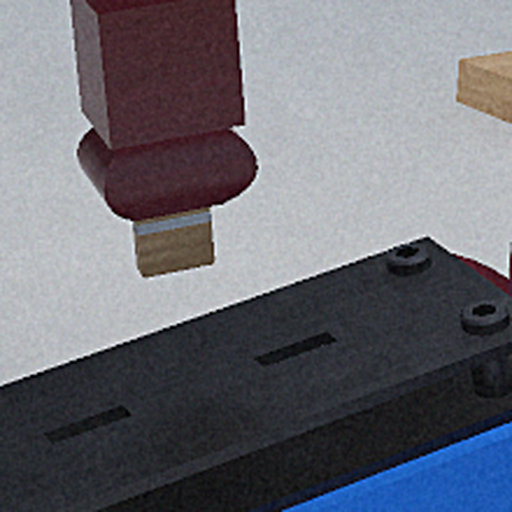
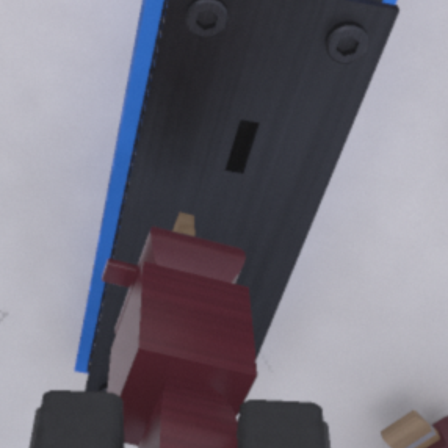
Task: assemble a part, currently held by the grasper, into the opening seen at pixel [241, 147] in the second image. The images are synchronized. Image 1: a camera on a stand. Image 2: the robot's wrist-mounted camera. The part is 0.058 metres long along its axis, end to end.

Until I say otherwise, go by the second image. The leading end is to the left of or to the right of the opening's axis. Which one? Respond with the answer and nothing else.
left
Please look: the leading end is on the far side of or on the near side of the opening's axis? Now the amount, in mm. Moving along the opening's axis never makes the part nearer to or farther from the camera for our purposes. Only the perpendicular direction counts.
8.0 mm to the far side
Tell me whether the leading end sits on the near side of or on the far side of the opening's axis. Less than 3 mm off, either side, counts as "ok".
far side
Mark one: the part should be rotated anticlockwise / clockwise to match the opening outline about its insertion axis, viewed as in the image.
anticlockwise
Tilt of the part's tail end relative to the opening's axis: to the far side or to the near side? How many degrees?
5° to the near side
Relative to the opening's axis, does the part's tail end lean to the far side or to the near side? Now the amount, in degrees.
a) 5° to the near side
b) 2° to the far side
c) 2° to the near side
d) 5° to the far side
a
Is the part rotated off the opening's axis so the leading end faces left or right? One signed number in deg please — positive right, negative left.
-1
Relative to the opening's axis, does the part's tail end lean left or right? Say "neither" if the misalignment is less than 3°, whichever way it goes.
neither
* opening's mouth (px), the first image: [295, 349]
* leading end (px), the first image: [176, 268]
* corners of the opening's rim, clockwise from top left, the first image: [253, 358], [327, 331], [338, 341], [263, 368]
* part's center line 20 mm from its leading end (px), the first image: [161, 105]
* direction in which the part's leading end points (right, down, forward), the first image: [0.07, 0.96, 0.26]
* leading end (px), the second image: [177, 236]
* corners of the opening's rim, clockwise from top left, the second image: [240, 119], [259, 122], [243, 173], [224, 170]
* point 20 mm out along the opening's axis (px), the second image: [247, 233]
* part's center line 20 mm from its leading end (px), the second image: [177, 326]
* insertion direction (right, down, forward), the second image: [0.06, -0.66, 0.75]
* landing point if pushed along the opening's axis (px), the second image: [179, 190]
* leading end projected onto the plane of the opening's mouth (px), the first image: [192, 352]
